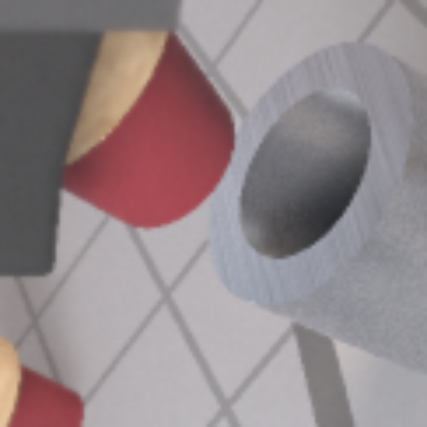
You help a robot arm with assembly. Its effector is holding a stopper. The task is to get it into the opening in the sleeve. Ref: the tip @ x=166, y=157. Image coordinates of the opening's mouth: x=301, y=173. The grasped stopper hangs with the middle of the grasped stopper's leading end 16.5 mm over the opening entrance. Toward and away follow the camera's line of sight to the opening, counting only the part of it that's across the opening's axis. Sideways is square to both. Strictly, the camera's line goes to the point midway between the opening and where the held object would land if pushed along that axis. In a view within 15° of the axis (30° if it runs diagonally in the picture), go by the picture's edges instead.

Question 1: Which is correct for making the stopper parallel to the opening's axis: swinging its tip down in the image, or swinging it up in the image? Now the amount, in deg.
Up, 11°
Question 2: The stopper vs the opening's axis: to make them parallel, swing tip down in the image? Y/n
No
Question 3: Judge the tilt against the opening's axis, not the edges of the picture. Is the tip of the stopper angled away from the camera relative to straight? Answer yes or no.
yes
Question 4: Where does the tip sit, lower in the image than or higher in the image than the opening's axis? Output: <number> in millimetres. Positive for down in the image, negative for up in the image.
+4.4
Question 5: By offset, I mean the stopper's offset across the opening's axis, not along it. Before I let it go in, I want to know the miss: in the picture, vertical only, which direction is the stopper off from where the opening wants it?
Down
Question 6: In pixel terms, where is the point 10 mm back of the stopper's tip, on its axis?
x=110, y=108
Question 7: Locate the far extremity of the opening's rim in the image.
x=255, y=152
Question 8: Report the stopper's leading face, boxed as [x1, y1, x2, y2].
[103, 88, 235, 228]
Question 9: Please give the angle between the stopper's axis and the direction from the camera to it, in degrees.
44°
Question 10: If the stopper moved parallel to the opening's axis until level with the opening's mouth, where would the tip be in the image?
x=287, y=215
